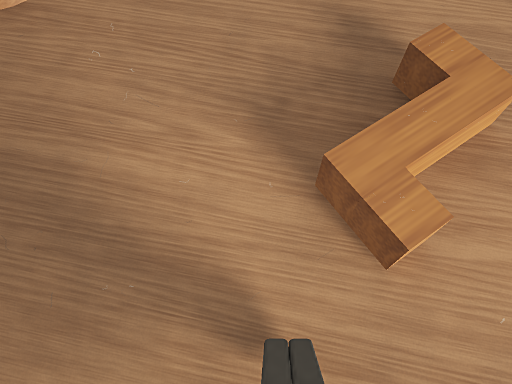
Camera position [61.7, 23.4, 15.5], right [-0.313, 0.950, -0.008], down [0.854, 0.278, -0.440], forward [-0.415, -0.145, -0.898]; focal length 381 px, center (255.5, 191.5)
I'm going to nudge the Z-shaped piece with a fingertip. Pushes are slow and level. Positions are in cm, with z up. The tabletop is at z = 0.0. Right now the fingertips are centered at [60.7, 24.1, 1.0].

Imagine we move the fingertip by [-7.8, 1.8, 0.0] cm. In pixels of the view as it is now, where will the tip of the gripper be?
[379, 183]

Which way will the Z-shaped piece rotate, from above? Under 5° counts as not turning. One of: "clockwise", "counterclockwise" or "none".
none

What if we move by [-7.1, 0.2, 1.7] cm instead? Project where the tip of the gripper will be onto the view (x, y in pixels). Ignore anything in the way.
[347, 168]

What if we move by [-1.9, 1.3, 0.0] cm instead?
[337, 316]

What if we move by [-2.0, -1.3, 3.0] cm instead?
[272, 269]
